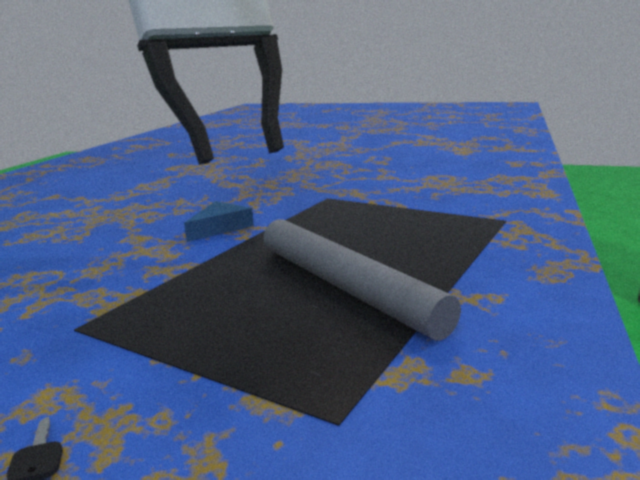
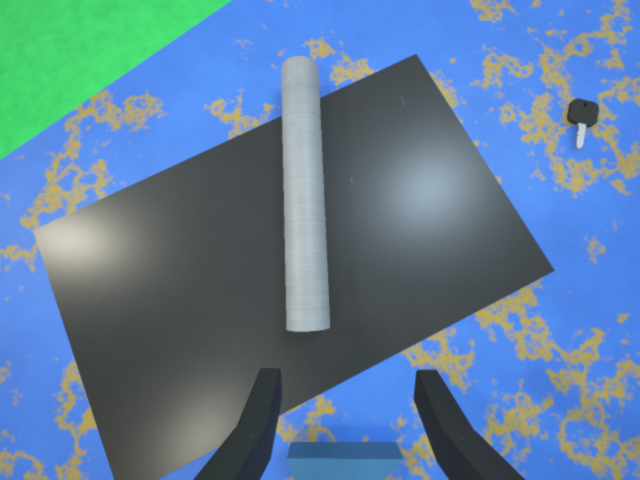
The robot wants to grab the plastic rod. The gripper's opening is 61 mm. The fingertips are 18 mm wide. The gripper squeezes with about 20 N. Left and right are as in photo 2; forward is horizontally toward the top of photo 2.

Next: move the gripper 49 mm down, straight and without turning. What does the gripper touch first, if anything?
Nothing

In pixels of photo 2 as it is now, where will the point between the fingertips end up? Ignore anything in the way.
[342, 359]

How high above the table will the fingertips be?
46 mm
